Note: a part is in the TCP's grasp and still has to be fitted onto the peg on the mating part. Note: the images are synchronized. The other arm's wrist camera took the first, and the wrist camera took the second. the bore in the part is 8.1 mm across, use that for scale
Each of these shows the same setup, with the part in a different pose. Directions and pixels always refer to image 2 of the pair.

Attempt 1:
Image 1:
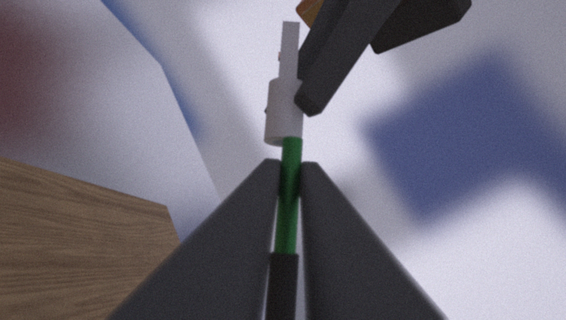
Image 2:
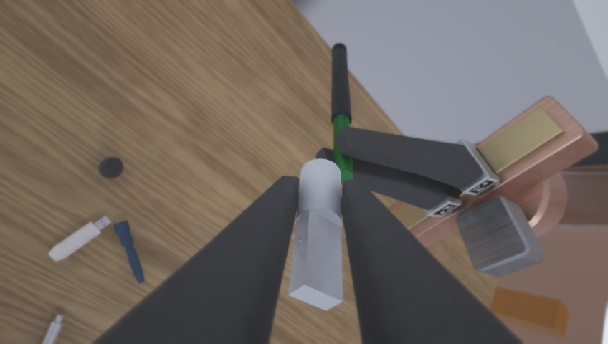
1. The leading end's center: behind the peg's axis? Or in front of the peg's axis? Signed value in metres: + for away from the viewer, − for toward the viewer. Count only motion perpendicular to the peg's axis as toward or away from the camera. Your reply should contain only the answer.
-0.002
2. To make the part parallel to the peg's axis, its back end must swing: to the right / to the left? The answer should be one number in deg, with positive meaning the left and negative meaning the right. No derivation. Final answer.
0
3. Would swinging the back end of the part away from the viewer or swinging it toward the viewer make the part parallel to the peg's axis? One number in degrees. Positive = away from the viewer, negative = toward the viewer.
0

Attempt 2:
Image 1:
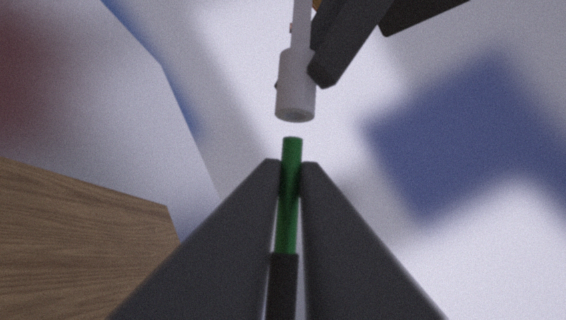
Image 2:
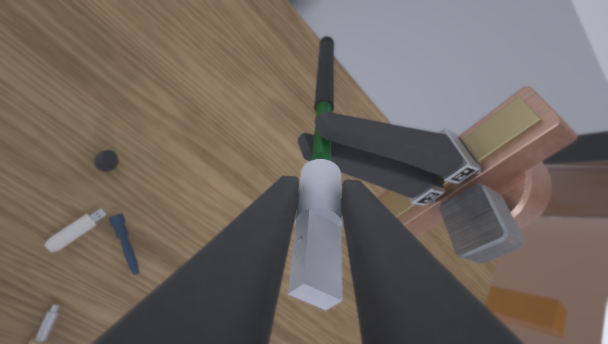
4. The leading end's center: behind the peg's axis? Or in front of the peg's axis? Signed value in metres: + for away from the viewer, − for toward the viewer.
0.000
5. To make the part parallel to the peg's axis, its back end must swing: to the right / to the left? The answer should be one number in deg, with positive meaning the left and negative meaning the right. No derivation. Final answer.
0
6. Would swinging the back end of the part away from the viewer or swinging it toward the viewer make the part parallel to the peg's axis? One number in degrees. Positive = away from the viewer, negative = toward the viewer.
0

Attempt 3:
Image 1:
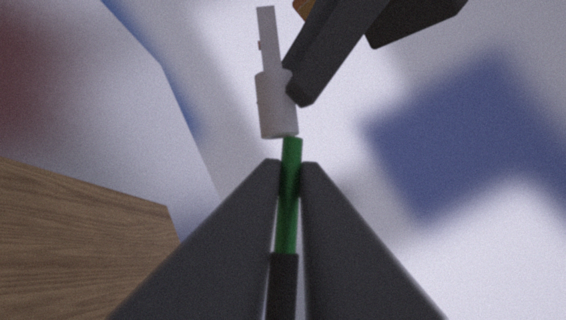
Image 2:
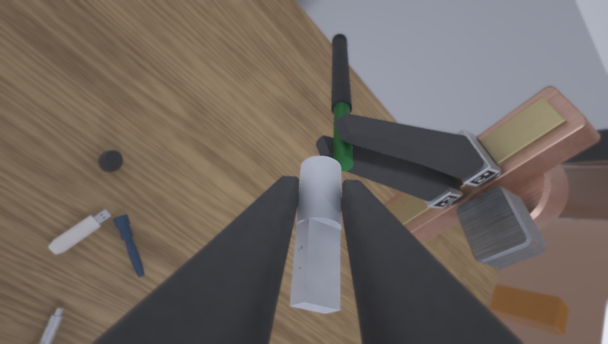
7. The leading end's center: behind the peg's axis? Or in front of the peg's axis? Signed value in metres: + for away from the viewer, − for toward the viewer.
-0.001
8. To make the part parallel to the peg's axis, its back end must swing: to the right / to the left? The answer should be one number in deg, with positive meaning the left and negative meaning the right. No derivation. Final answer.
0
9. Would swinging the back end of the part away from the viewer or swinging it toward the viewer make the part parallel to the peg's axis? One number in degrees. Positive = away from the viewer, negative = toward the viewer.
-14

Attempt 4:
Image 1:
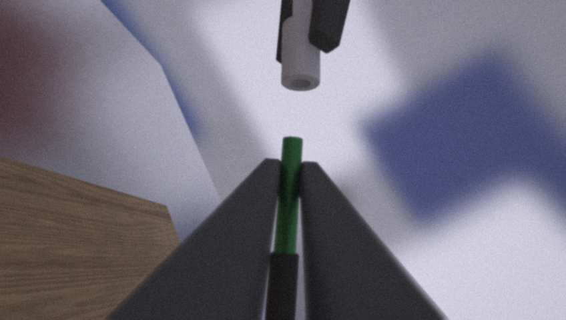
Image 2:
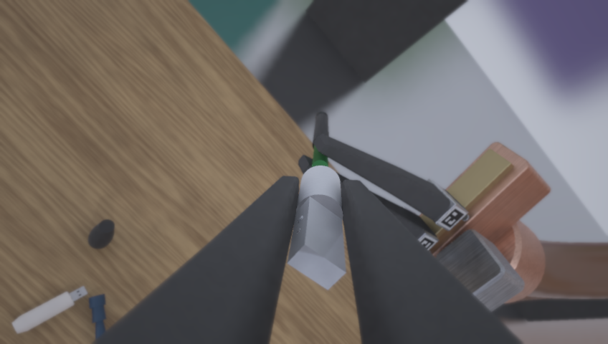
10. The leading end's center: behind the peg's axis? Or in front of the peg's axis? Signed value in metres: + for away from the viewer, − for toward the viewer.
-0.001
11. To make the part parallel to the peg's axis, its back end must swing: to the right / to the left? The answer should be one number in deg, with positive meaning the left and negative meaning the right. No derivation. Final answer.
0
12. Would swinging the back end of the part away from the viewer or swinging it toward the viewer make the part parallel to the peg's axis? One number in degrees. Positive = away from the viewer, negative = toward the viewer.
-3

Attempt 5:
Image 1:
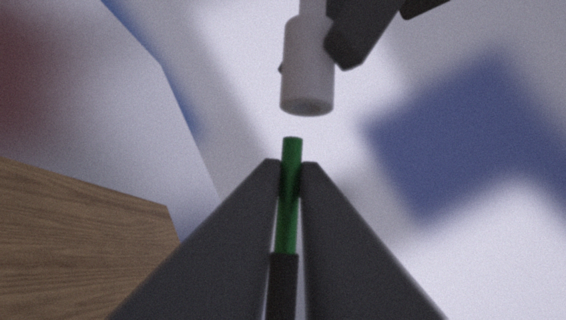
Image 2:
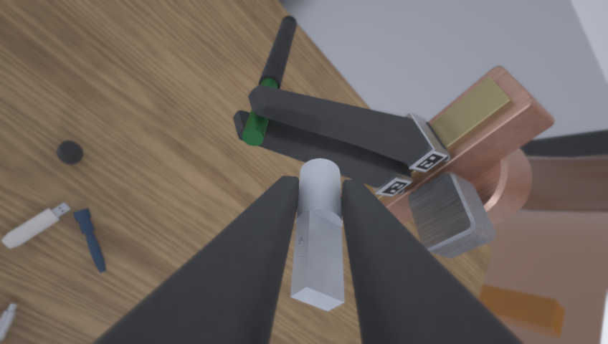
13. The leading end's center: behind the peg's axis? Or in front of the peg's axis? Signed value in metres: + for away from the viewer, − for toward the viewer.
0.010
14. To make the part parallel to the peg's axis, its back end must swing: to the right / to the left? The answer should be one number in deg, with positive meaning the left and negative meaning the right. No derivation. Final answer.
1
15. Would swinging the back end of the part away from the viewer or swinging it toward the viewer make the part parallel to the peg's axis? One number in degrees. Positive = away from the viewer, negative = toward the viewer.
-2

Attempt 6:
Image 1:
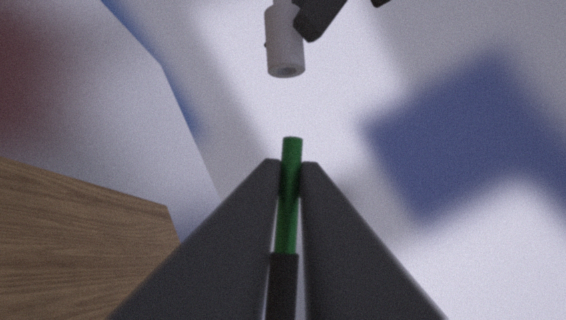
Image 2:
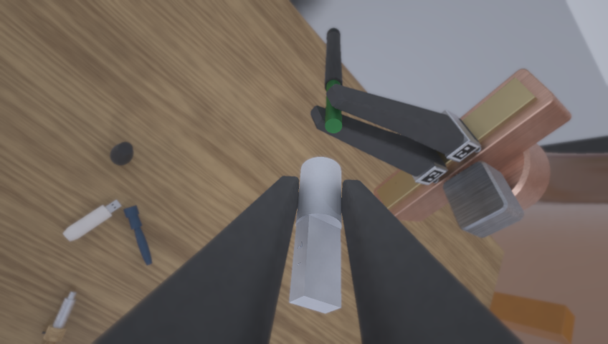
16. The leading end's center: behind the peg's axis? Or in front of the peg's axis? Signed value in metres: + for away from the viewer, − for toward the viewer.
0.002
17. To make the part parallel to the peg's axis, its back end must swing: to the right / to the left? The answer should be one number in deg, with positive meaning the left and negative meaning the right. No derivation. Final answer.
0
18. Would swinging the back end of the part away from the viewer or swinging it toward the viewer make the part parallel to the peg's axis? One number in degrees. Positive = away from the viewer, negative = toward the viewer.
-10
